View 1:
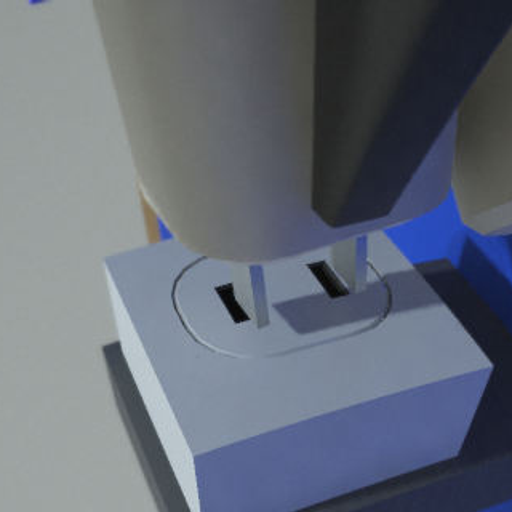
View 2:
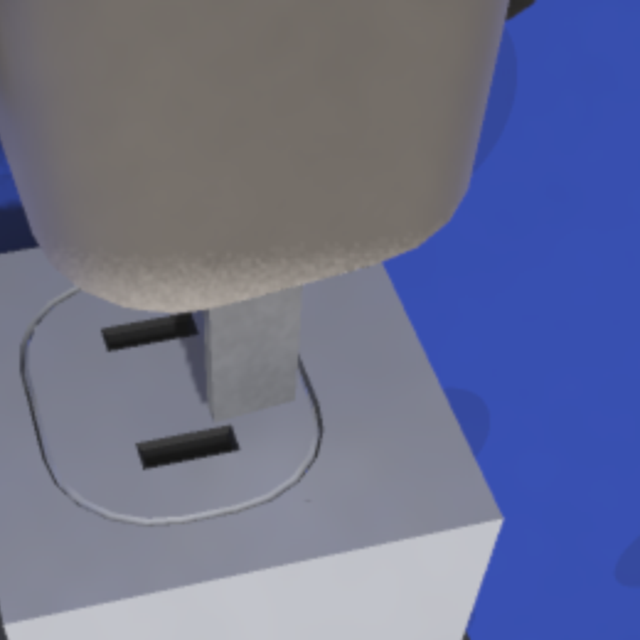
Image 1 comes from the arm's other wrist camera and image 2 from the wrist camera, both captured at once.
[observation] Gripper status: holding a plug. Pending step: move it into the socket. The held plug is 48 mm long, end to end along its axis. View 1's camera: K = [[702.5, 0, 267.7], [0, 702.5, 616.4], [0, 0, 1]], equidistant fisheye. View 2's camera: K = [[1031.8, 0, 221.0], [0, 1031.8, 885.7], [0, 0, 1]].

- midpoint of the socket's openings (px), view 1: [282, 289]
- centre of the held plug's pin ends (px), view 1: [301, 295]
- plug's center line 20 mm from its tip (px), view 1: [289, 152]
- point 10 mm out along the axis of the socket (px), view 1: [284, 226]
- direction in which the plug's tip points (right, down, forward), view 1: [0.09, 0.39, 0.92]
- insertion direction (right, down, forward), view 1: [-0.01, 0.38, 0.92]
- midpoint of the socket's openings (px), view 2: [168, 387]
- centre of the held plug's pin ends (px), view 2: [225, 342]
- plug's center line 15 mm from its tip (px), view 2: [221, 149]
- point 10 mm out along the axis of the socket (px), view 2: [160, 266]
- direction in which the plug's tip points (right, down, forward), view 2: [0.02, 0.30, 0.95]
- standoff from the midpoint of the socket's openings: 2.7 mm
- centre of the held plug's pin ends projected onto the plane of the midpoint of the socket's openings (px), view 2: [225, 373]
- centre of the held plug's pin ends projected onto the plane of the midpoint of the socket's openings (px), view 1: [299, 312]
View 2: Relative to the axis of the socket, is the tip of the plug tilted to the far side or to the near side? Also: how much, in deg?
5.7 degrees to the far side
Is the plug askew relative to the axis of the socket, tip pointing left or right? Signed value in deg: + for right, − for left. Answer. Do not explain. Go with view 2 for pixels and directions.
1.2
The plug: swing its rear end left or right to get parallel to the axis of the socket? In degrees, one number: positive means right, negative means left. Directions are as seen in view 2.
1.2
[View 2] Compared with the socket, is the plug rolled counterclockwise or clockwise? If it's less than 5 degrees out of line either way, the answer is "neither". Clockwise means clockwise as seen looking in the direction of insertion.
neither
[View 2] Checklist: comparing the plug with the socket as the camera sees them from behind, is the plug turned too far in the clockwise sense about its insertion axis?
No
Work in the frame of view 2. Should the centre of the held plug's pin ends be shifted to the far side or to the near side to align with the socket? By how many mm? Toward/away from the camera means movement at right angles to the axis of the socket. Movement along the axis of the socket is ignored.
1.3 mm to the near side
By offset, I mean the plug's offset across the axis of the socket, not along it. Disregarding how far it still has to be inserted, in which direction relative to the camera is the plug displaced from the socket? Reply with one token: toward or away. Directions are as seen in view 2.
away
